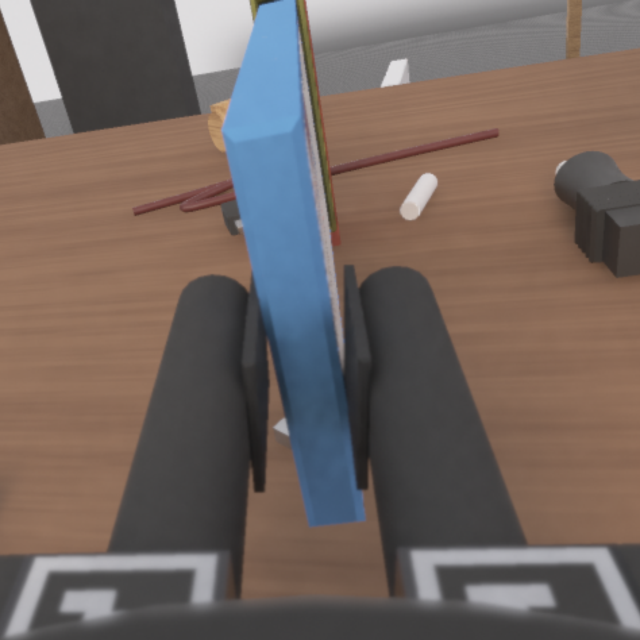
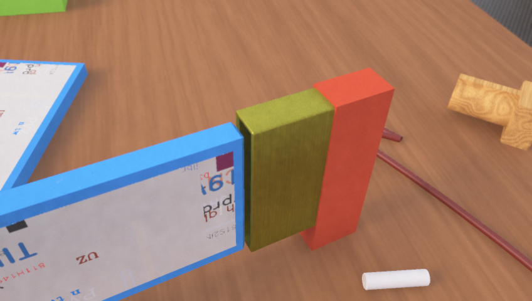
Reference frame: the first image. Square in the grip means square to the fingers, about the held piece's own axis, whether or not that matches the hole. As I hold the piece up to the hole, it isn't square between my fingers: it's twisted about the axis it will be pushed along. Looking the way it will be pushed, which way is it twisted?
Counterclockwise
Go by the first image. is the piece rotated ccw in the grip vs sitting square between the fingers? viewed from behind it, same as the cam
yes
